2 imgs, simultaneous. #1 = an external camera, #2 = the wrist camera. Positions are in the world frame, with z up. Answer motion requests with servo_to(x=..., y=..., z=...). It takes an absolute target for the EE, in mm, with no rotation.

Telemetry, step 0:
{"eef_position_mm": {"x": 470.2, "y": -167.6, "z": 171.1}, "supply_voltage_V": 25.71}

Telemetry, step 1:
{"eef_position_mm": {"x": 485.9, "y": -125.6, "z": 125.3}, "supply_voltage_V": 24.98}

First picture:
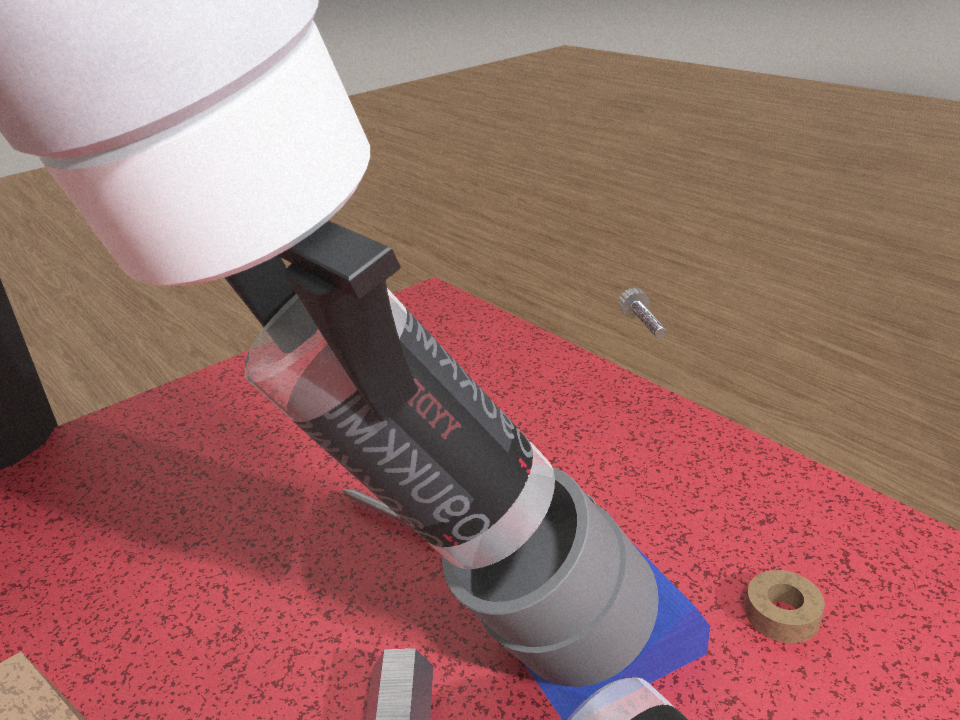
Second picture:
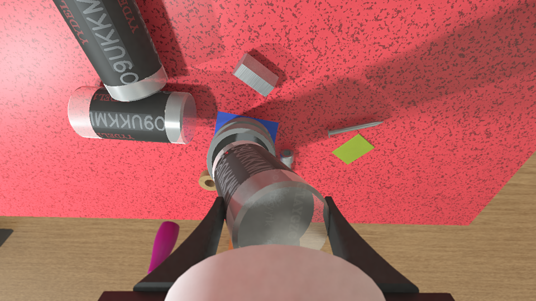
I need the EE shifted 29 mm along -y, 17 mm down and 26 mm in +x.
servo_to(x=511.9, y=-154.6, z=108.3)
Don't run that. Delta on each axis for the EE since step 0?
{"x": 15.7, "y": 42.0, "z": -45.8}
